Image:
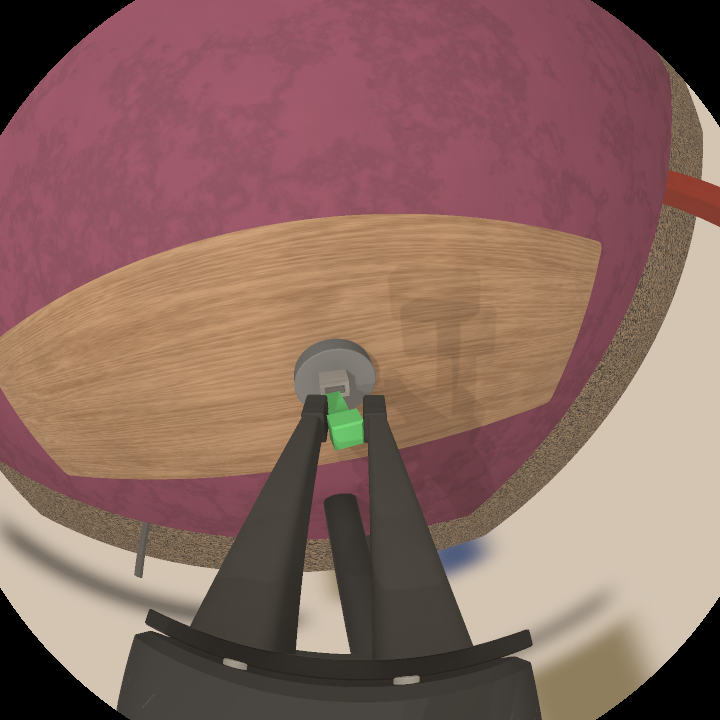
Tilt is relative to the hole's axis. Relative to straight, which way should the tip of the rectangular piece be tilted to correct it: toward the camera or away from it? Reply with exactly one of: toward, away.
toward
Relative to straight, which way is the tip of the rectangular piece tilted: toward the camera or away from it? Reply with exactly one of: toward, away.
away
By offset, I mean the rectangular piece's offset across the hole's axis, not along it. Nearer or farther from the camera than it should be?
nearer
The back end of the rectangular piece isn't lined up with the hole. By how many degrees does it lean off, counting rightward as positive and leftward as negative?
+8°
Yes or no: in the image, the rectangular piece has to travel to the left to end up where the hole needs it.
No
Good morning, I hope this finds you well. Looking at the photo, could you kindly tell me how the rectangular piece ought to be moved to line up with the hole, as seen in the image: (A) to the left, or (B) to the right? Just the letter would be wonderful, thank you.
B
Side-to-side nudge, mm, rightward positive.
3.2 mm
